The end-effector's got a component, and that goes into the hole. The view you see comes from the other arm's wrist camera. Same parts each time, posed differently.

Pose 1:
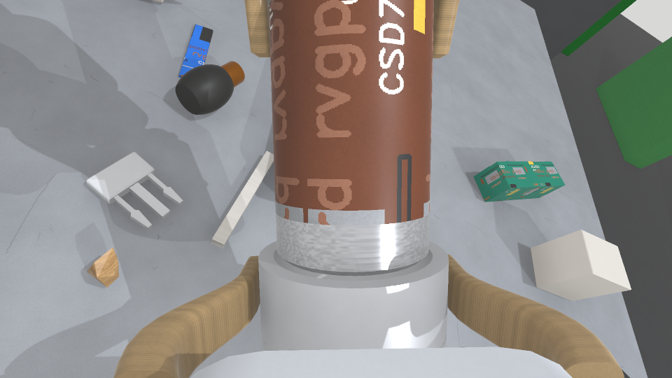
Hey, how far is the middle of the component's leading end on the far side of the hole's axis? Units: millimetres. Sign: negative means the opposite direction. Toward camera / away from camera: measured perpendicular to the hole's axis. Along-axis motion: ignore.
0

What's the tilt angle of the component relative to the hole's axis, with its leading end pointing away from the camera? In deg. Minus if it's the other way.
0

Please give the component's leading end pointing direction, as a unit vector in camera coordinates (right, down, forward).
[0.01, 0.99, 0.11]

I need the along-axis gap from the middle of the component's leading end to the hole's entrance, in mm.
0 mm

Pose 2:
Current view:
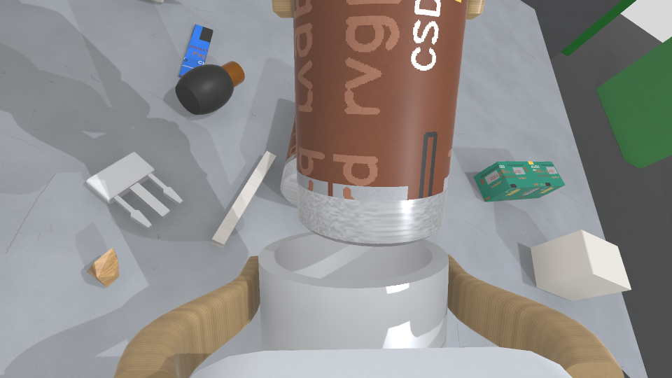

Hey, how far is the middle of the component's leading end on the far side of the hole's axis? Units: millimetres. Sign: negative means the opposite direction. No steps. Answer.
7

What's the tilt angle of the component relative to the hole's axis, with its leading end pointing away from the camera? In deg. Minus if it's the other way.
9

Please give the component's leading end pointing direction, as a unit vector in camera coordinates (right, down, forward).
[-0.01, 0.96, 0.27]

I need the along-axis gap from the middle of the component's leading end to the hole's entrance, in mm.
12 mm

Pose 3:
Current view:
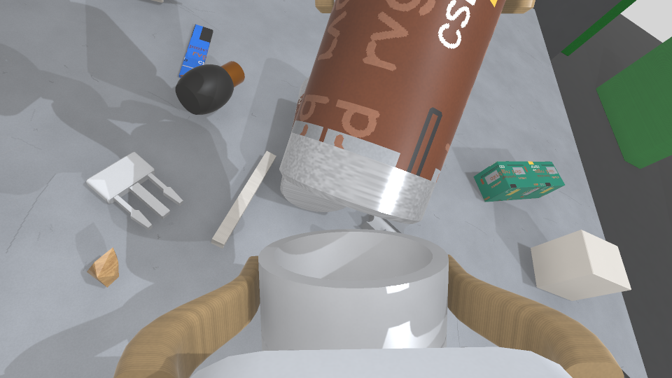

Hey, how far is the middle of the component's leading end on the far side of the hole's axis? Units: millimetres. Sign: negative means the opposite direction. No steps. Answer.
3

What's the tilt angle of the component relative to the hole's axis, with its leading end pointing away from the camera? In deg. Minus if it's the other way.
-2

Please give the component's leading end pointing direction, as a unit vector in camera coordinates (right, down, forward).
[-0.33, 0.94, 0.09]

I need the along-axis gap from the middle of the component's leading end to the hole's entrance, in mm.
20 mm

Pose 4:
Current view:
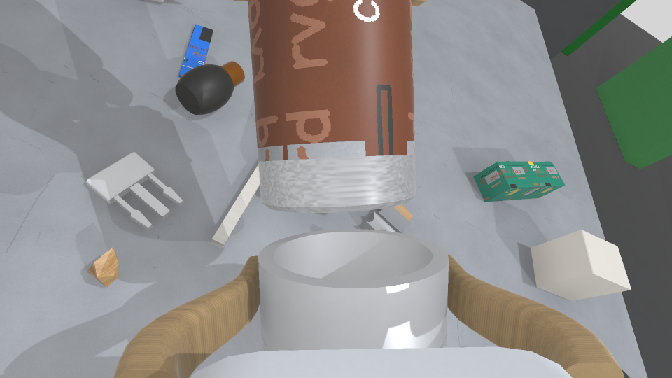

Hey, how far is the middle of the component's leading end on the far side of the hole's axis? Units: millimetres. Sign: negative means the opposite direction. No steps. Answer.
-1

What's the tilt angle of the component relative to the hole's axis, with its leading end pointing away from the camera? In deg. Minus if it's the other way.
-1

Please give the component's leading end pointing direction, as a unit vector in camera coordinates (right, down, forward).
[0.05, 0.99, 0.09]

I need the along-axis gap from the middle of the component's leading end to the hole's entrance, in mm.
20 mm

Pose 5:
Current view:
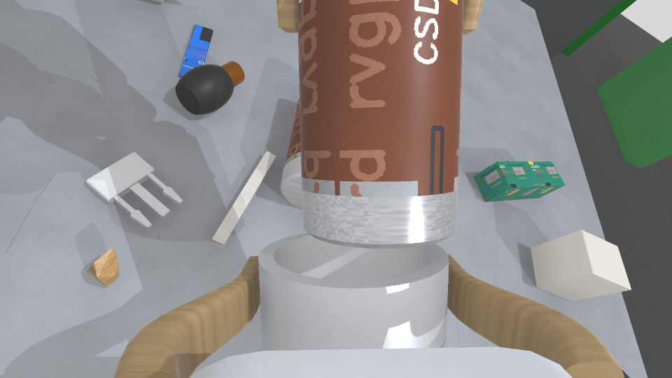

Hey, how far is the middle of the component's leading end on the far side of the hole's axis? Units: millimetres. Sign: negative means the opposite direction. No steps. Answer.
1

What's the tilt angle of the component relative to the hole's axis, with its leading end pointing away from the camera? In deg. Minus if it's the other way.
0

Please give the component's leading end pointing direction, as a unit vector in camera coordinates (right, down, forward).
[0.01, 0.99, 0.11]

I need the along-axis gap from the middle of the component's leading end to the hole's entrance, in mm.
9 mm

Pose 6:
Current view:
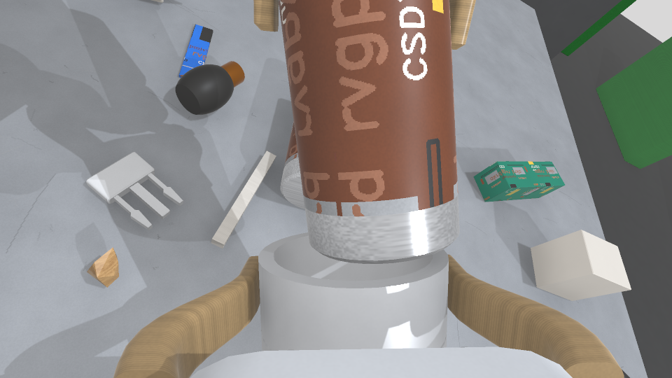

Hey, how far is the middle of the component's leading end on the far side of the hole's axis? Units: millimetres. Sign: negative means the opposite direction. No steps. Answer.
4

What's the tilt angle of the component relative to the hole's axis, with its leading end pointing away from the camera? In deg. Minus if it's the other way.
4

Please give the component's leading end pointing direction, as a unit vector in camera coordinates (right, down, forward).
[0.11, 0.98, 0.17]

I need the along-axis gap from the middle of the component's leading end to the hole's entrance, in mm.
5 mm

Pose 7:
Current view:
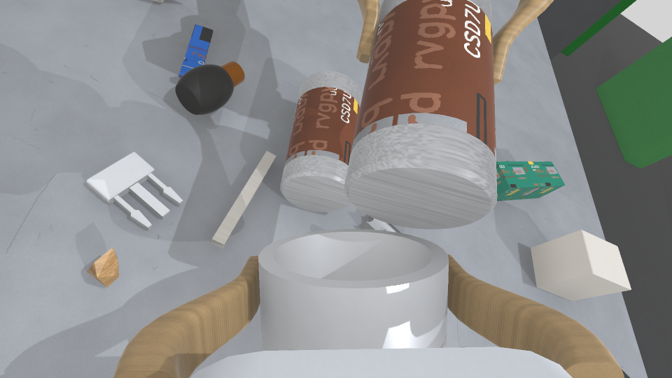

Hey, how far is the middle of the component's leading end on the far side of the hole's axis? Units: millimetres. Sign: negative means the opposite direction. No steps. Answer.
6

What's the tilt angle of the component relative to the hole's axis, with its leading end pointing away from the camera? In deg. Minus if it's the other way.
-34

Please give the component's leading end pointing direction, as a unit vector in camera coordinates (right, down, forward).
[-0.19, 0.88, -0.43]

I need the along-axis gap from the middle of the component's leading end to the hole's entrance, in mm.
18 mm
